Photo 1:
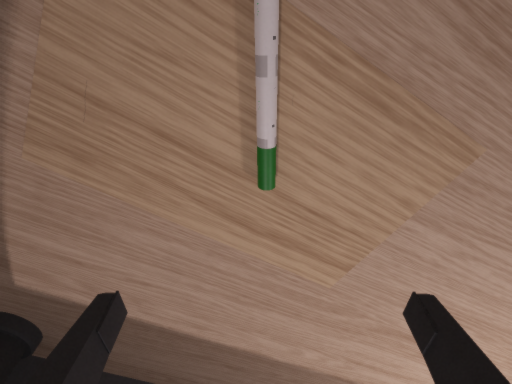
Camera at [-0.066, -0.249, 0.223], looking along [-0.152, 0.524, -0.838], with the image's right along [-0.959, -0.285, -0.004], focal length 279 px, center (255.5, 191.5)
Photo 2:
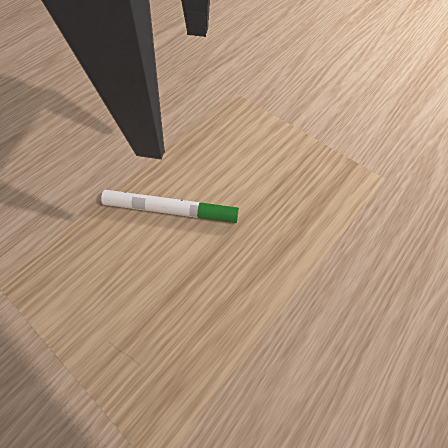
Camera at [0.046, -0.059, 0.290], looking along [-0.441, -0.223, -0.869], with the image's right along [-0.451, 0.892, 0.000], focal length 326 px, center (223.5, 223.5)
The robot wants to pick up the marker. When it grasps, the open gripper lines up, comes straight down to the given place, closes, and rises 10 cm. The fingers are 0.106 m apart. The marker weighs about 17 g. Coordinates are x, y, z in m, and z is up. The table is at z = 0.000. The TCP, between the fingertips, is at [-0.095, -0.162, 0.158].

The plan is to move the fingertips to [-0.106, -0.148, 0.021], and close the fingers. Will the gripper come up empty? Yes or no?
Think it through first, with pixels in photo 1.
Open fingertips: [204, 167] and [334, 167]
Their height above the table: 0.021 m
Way in: clear.
Between the pads: nothing. They close 0.005 m short of it.
Answer: Yes
